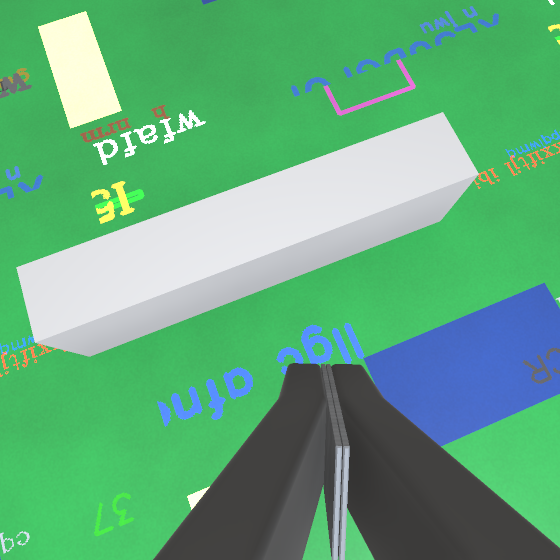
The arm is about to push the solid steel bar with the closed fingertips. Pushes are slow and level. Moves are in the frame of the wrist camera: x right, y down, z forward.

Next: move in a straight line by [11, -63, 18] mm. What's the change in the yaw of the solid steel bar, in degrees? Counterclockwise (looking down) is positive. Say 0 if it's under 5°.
24

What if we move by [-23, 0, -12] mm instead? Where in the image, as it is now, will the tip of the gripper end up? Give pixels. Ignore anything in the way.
[234, 419]
